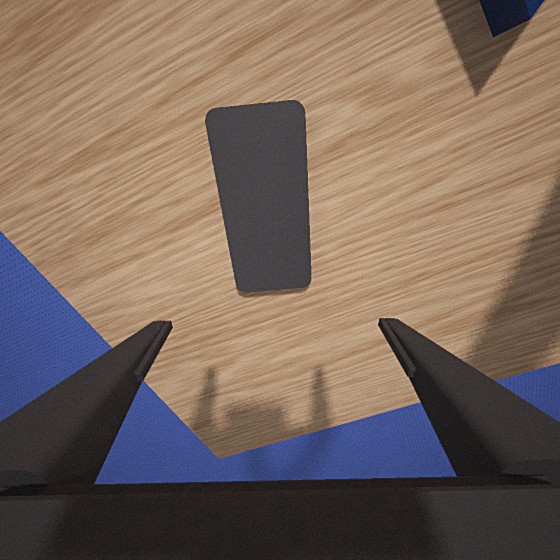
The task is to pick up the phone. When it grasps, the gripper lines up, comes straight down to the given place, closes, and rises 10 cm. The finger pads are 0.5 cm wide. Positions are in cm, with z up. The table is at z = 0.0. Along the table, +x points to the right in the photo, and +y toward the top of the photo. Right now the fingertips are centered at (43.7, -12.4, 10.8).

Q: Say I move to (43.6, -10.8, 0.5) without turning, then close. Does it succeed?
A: Yes

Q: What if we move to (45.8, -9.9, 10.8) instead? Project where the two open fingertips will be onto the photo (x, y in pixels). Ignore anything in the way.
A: (210, 277) and (435, 275)

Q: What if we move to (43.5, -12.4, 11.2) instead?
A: (163, 329) and (376, 327)
